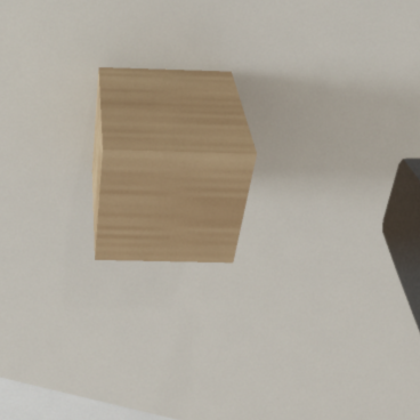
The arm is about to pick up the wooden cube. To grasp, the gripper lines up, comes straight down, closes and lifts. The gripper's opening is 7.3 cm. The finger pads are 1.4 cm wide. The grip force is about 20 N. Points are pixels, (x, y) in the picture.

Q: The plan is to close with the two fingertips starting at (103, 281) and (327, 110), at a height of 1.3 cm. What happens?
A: It slips out as the fingers close.
